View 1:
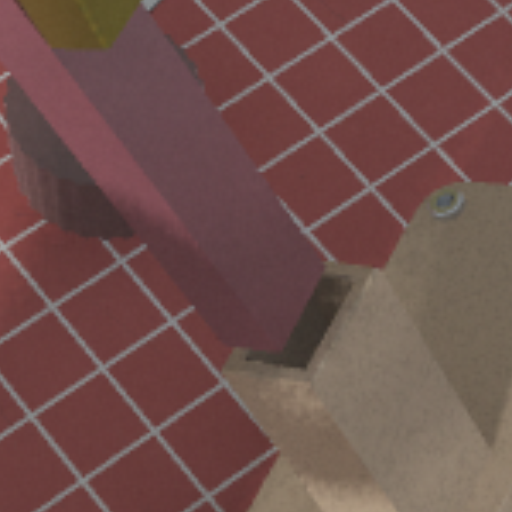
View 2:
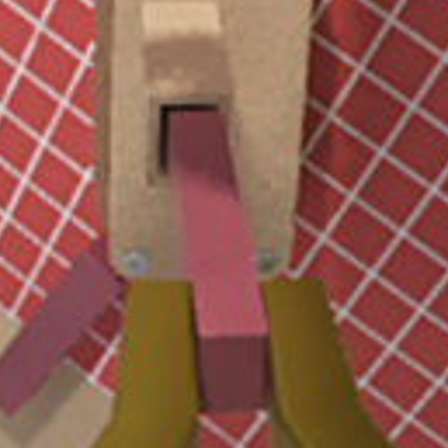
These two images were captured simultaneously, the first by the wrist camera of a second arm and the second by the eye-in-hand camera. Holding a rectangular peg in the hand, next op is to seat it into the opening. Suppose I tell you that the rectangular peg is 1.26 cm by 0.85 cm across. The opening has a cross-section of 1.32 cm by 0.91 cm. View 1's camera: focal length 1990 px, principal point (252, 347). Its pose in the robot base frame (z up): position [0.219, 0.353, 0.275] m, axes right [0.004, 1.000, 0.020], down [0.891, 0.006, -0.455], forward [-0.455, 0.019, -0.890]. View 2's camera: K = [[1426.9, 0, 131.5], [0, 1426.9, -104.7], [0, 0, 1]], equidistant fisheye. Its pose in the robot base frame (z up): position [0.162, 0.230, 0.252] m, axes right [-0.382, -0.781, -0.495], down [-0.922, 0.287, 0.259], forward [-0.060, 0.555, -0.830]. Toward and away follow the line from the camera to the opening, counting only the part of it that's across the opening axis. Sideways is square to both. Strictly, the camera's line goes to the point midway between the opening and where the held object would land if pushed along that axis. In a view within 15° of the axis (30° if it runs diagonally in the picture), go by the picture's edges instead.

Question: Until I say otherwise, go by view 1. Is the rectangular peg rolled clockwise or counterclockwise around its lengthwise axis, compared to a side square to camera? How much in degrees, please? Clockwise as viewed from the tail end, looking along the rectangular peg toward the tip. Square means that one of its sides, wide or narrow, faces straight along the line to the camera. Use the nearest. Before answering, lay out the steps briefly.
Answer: Across its tip, its midline runs from (253, 351) to (298, 265)
Square to the camera, that would run from (233, 340) to (319, 275)
So it's rolled about 35° counterclockwise
Answer: Counterclockwise, 35°
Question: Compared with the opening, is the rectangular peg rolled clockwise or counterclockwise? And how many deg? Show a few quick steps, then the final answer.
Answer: Across its tip, its midline runs from (253, 351) to (298, 265)
Matched to the opening, that would run from (252, 350) to (299, 265)
So it's rolled about 1° counterclockwise
Answer: Counterclockwise, 1°
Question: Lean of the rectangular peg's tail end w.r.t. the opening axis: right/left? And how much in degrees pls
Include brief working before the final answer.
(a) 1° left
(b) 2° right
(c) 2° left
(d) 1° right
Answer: Tip at (276, 308)
30 mm back along its center line: (151, 139)
If it were straight, that would be at (159, 135)
The difference has a component of 8.4 px left
At about 9.28 px/mm, that's 8.4 / 9.28 = 0.9 mm
Its tail end leans asin(0.9 / 30) = 2° that way, so its tip points right
Answer: c
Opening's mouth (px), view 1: (298, 317)
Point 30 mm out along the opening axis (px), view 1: (184, 147)
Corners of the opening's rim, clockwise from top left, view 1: (293, 270), (353, 279), (303, 367), (243, 356)
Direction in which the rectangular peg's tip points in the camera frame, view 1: [0.46, 0.59, 0.67]
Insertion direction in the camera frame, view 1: [0.43, 0.60, 0.67]
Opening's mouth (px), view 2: (186, 141)
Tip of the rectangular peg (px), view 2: (194, 144)
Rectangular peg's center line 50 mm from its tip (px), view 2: (222, 315)
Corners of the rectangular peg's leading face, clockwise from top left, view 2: (169, 110), (221, 109), (219, 178), (168, 179)
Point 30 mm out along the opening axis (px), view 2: (195, 237)
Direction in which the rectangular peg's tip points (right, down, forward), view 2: [-0.03, -0.29, 0.96]
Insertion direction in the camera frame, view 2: [-0.01, -0.31, 0.95]
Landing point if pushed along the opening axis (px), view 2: (193, 136)
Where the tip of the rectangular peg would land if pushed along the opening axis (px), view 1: (286, 323)
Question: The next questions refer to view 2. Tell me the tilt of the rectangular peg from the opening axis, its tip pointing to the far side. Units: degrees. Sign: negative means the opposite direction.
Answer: +1
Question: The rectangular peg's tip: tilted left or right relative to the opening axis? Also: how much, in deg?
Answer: Left, 1°
